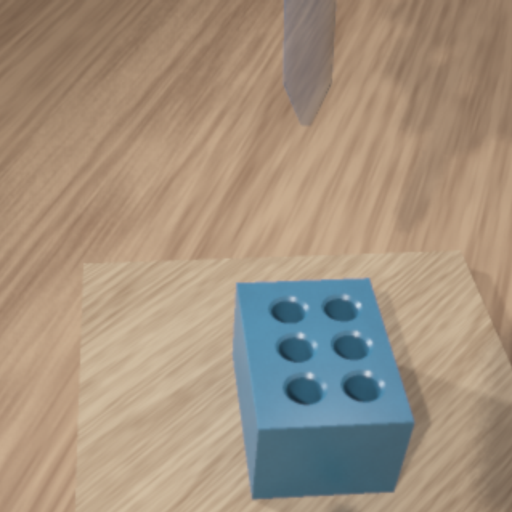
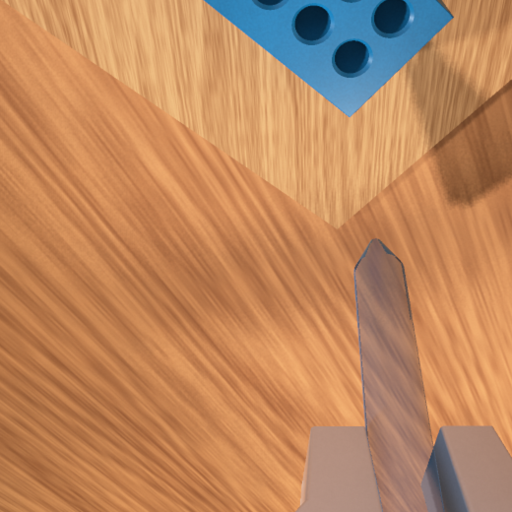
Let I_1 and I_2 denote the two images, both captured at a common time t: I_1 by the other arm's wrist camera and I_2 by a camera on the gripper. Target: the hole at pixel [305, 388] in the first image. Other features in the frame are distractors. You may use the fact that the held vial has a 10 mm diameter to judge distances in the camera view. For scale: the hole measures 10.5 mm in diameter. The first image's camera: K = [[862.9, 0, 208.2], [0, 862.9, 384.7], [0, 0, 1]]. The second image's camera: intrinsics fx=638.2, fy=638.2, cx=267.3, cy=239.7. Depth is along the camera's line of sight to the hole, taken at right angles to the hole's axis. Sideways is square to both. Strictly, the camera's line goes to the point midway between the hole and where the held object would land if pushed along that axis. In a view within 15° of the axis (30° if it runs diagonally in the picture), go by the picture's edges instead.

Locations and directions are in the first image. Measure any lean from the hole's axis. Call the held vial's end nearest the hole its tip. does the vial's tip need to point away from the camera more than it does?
yes

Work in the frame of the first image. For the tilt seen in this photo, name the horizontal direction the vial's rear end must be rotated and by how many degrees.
Right, 4°

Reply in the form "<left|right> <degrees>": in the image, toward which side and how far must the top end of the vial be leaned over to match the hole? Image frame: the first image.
right 4

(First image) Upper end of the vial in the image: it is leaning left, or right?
left

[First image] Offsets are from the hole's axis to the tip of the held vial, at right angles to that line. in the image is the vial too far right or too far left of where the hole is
too far left

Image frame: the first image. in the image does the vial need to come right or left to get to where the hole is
right

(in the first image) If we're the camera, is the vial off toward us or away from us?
away from us
